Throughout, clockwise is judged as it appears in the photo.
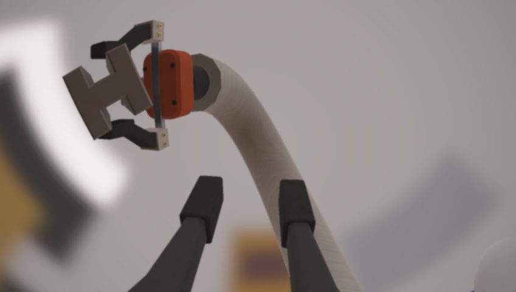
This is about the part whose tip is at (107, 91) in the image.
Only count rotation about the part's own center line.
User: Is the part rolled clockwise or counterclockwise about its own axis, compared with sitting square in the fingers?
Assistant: Counterclockwise

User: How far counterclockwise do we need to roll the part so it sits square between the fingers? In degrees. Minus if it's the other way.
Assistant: -22
